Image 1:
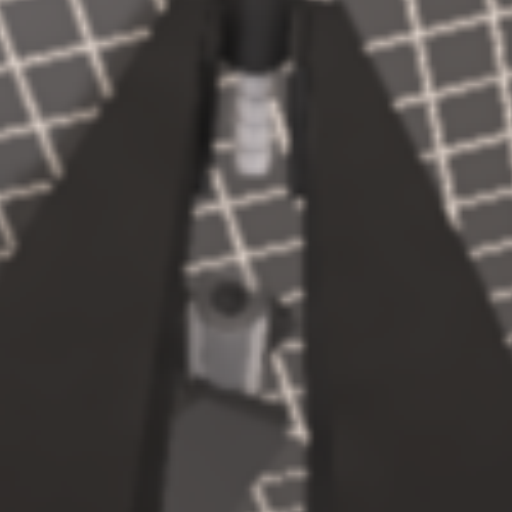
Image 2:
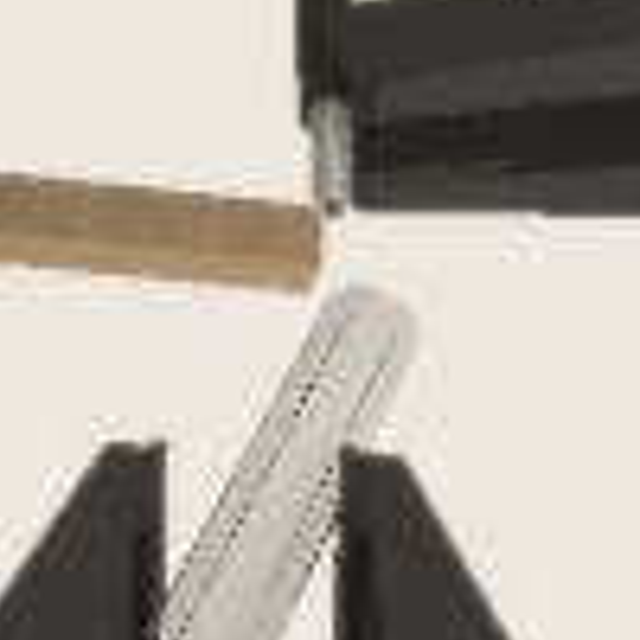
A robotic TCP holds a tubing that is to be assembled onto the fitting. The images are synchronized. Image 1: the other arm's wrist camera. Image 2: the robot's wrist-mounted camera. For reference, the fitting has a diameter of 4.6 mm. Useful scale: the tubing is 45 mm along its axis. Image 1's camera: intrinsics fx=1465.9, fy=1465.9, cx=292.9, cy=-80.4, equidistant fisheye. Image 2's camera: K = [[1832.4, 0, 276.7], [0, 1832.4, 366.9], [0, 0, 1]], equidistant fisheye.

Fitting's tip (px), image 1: (252, 164)
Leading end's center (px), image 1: (229, 297)
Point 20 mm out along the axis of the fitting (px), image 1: (248, 281)
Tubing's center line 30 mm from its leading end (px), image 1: (224, 374)
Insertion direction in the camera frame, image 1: [0.04, -0.83, -0.55]
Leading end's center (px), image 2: (372, 325)
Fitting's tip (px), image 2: (332, 207)
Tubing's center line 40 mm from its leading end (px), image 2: (217, 628)
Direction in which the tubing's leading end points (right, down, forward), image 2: [0.34, -0.62, 0.71]
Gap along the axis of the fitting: 19.8 mm
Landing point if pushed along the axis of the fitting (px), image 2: (365, 193)
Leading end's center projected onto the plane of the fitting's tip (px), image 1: (231, 182)
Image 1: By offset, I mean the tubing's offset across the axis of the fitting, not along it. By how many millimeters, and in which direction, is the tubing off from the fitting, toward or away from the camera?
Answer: 3.1 mm toward the camera
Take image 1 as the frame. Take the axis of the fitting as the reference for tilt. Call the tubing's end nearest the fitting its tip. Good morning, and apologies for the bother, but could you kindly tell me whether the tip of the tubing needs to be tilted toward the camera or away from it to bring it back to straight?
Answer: Away
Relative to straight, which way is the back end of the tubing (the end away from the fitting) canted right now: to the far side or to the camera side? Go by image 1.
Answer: Far side
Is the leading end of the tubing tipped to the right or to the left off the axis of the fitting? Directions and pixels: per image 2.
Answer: Right
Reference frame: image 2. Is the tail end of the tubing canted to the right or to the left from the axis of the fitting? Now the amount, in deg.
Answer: Left, 19.6°
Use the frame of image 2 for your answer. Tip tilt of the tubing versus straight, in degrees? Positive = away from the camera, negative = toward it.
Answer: +4.6°
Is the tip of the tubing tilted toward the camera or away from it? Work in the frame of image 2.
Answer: away
